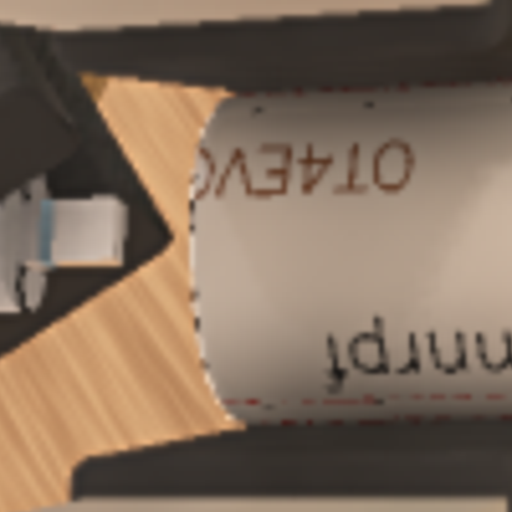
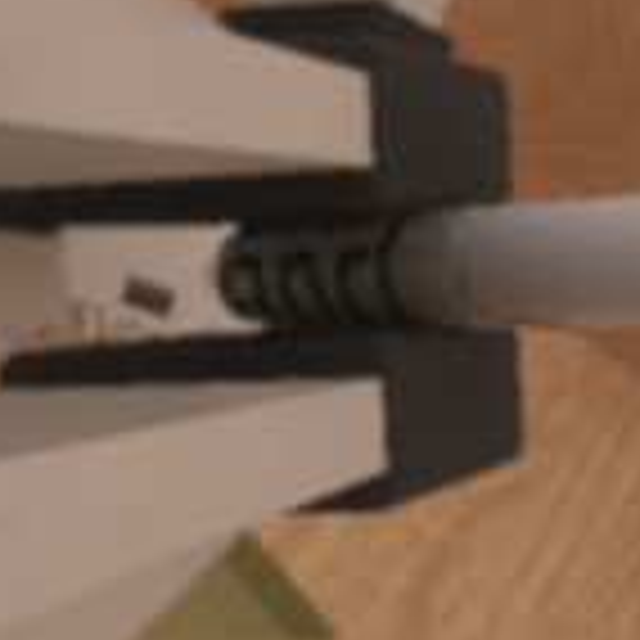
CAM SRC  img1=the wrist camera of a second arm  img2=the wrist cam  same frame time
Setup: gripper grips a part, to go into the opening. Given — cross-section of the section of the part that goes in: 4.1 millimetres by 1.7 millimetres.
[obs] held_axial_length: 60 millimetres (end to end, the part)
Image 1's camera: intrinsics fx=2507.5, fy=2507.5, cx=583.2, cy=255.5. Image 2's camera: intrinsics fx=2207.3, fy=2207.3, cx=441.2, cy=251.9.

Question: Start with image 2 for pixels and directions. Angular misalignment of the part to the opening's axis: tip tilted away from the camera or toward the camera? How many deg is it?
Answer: 0°

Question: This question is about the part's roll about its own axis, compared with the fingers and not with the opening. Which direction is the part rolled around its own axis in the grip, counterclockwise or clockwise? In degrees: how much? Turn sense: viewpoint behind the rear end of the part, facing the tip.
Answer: 9° clockwise

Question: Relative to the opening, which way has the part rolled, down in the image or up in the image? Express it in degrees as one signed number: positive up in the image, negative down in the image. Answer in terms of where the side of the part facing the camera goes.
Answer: -13

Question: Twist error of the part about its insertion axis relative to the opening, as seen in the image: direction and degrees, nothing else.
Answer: counterclockwise 13°

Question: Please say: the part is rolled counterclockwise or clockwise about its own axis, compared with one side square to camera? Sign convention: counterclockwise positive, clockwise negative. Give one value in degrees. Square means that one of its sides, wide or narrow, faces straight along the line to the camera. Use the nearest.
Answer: -8

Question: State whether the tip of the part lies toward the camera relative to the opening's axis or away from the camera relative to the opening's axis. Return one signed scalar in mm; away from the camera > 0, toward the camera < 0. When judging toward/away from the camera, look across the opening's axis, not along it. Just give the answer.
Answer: 0
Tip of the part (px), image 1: x=119, y=231
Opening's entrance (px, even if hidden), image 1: x=284, y=236
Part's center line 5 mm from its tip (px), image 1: x=46, y=234
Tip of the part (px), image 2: x=222, y=277
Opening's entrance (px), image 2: x=149, y=297
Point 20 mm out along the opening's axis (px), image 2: x=301, y=292
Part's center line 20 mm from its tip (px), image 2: x=391, y=271
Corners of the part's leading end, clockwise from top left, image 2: x=200, y=262, x=246, y=269, x=244, y=292, x=198, y=286
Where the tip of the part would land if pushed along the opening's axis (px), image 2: x=145, y=280
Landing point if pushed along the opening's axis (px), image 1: x=278, y=225
